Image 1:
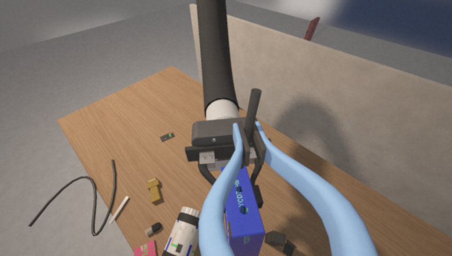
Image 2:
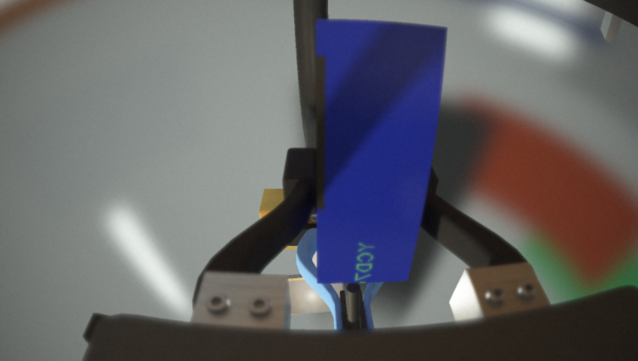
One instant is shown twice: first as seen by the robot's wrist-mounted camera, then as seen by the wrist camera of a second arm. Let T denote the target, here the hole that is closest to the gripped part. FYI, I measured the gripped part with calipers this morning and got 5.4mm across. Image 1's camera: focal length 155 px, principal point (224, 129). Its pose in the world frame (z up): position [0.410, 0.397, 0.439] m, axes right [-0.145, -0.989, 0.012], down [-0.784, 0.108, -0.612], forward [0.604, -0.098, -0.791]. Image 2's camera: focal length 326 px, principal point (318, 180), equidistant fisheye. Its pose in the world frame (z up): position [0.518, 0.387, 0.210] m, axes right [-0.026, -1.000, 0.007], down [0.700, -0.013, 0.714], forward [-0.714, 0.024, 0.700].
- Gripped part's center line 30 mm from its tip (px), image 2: (353, 326)
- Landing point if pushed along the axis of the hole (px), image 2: (358, 230)
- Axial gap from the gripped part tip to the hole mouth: 29 mm
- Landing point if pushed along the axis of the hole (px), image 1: (239, 187)
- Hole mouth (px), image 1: (239, 188)
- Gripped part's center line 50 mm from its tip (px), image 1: (251, 112)
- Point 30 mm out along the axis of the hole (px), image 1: (240, 166)
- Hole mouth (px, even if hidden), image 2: (358, 227)
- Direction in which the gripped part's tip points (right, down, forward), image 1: [-0.06, 0.76, 0.65]
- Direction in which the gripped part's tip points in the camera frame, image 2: [-0.08, -0.83, -0.54]
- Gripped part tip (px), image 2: (353, 287)

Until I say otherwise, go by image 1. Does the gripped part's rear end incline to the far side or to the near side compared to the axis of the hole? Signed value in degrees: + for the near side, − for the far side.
3.4

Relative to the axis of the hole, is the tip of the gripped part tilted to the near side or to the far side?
Far side
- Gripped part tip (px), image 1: (240, 166)
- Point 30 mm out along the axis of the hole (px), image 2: (352, 287)

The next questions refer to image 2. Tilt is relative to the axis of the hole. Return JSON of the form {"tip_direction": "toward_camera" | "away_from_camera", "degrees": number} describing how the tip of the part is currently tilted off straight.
{"tip_direction": "toward_camera", "degrees": 5.3}
